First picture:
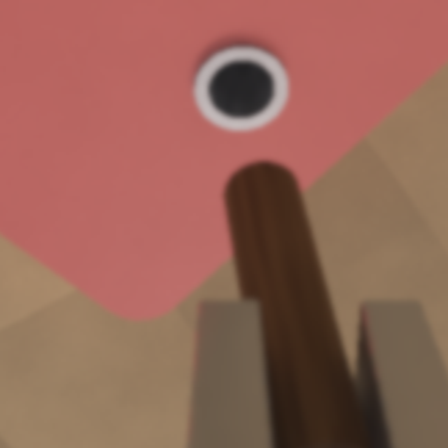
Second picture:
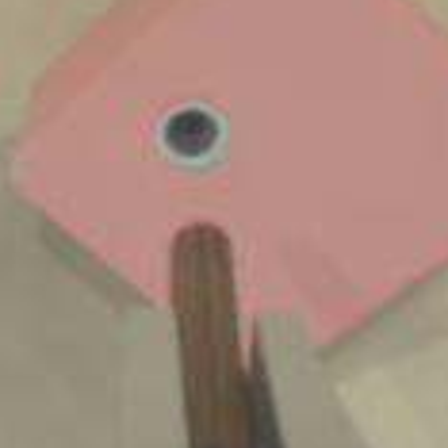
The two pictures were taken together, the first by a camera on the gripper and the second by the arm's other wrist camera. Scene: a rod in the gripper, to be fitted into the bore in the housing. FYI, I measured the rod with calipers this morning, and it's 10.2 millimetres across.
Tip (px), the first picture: (261, 193)
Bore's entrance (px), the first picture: (241, 89)
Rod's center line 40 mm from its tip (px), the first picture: (309, 411)
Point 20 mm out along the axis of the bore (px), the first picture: (251, 155)
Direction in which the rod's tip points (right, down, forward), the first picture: [-0.06, -0.43, 0.90]
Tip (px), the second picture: (201, 247)
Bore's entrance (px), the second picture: (191, 133)
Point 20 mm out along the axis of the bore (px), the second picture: (197, 184)
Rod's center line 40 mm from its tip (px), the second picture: (210, 420)
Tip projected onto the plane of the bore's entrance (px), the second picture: (189, 148)
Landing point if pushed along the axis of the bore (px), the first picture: (242, 70)
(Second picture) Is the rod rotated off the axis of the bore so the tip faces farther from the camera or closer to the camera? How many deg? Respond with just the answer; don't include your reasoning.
0°
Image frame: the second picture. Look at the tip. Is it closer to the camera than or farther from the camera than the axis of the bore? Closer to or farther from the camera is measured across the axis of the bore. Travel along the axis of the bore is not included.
Farther
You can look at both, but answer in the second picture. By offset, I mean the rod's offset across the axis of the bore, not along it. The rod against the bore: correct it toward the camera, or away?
toward the camera
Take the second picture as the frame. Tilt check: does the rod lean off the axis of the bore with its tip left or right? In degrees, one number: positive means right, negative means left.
+2
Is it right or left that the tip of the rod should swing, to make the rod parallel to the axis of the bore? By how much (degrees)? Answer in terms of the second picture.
Left, 2°
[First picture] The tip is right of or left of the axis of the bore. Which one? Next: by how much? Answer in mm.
Right, 0.5 mm
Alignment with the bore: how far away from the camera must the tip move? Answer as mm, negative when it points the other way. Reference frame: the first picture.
+3.4
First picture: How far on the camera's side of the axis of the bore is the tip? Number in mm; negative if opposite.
+3.4
